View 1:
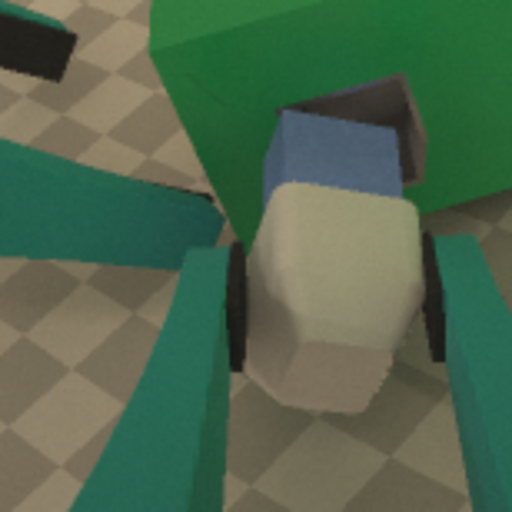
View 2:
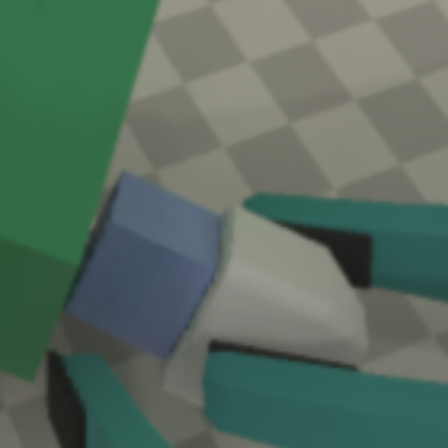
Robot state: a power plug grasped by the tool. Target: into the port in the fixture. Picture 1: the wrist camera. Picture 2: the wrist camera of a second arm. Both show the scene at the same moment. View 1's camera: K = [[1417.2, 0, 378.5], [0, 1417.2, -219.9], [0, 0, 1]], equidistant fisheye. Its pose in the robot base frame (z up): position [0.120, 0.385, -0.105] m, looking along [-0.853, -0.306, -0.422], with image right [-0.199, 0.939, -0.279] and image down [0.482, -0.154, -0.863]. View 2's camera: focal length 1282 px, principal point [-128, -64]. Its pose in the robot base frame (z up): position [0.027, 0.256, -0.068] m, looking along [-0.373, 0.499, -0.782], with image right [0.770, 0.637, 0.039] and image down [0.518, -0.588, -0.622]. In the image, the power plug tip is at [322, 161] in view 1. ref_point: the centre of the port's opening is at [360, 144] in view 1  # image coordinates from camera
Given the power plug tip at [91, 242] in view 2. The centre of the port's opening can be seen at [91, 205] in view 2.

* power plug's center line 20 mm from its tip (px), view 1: [329, 298]
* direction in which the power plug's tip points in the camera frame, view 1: [-0.06, -0.50, 0.86]
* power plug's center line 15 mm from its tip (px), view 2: [213, 301]
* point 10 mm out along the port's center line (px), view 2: [173, 235]
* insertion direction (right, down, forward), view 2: [-0.93, -0.31, 0.20]
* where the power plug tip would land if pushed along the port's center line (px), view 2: [81, 238]
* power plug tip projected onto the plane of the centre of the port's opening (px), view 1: [321, 155]

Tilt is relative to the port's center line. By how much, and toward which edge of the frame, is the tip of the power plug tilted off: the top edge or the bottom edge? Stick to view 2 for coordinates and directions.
6° toward the top edge

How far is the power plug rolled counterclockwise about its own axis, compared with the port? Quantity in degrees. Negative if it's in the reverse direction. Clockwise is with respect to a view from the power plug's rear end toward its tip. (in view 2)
-33

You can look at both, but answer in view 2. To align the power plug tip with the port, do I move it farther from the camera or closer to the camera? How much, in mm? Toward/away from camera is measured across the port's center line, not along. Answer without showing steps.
2.2 mm farther

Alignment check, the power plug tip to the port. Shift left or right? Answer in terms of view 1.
right
